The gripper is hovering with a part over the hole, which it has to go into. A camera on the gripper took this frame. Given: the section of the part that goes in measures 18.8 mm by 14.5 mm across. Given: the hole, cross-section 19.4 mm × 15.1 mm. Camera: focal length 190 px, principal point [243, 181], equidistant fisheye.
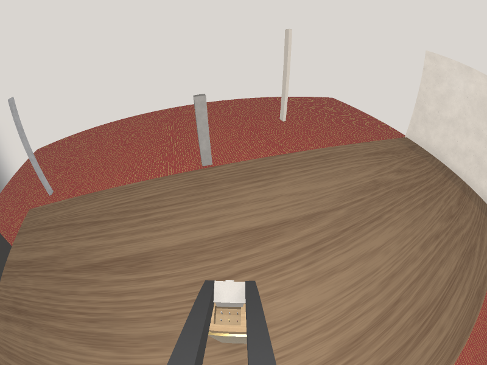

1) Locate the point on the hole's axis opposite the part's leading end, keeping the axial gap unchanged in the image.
[227, 315]

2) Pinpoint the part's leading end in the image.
[229, 298]

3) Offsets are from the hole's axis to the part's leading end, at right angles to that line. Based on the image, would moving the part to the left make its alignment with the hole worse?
No

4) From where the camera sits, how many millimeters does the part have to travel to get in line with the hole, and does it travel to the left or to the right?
1 mm, to the left

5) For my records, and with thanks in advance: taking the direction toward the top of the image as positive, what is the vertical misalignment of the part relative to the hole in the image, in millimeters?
+14 mm

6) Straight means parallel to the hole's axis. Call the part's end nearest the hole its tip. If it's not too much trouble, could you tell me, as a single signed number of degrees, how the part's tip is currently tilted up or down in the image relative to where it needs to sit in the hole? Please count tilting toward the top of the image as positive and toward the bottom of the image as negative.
+5°

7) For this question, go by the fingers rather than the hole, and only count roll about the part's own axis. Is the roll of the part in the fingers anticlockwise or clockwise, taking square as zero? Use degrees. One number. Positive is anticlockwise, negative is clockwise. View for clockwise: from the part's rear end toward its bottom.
0

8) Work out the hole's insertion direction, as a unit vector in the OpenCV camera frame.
[0.00, 0.78, 0.62]

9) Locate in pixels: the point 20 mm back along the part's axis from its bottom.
[229, 292]

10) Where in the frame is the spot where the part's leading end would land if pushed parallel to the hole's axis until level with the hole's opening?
[230, 298]

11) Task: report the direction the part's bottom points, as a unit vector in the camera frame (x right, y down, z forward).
[-0.06, 0.72, 0.69]

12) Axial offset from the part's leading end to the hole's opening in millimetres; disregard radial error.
Can't tell exactly when looking along the axis: about 0 to 7 mm. A side view would help.

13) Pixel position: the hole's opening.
[227, 315]

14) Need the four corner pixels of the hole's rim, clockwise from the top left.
[215, 305], [241, 306], [240, 325], [213, 324]

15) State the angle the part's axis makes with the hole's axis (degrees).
6°
